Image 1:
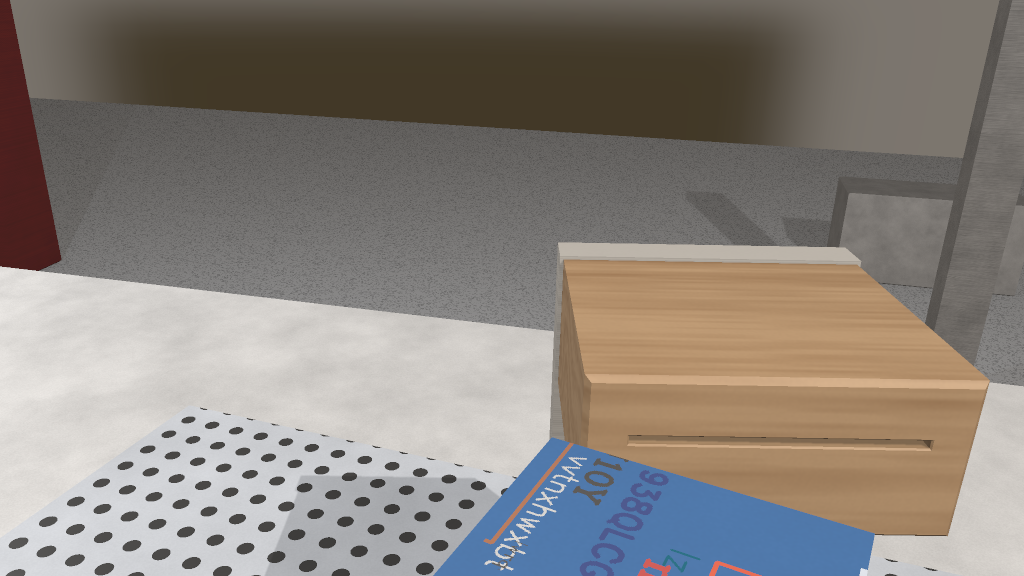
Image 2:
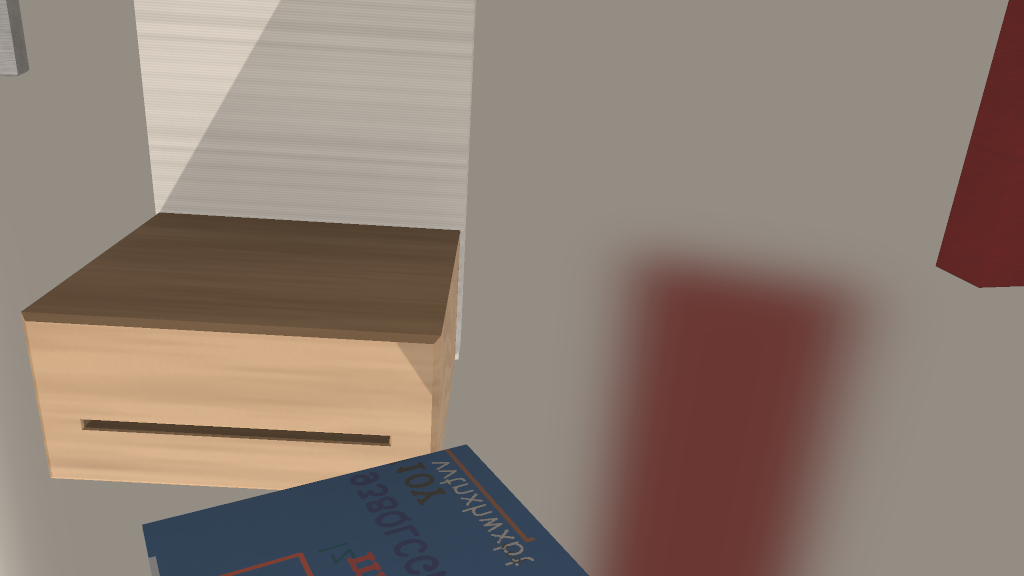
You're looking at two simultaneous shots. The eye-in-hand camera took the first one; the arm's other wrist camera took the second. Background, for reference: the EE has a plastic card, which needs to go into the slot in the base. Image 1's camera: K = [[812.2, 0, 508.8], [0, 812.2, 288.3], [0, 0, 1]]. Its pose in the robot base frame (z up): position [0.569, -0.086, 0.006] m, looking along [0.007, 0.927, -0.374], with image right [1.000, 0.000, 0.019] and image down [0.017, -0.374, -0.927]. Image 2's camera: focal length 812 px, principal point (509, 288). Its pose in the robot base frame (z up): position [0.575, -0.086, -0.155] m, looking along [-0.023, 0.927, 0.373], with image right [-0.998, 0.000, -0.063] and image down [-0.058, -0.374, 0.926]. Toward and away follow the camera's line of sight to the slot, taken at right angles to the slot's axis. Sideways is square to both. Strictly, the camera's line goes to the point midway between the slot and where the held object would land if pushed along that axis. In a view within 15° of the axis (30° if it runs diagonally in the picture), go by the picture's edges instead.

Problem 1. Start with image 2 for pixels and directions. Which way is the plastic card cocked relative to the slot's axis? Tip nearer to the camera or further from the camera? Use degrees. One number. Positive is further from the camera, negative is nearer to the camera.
15
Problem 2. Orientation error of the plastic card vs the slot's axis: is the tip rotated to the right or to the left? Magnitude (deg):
left, 25°
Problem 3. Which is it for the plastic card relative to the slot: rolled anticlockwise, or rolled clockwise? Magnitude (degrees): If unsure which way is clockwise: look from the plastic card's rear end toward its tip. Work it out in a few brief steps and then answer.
Across its tip, its midline runs from (152, 523) to (459, 447)
Matched to the slot, that would run from (151, 521) to (459, 449)
So it's rolled about 1° anticlockwise
Answer: anticlockwise, 1°
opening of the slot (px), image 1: (780, 443)
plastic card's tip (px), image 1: (699, 482)
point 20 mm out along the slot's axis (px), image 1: (819, 512)
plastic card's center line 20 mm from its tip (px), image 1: (659, 558)
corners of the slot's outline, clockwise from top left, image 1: (633, 436), (928, 441), (926, 449), (632, 444)
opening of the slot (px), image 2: (236, 432)
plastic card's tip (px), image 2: (319, 482)
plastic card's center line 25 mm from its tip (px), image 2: (370, 572)
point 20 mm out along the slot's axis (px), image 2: (197, 501)
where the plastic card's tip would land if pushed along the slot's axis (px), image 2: (334, 439)
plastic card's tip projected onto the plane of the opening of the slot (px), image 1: (683, 439)
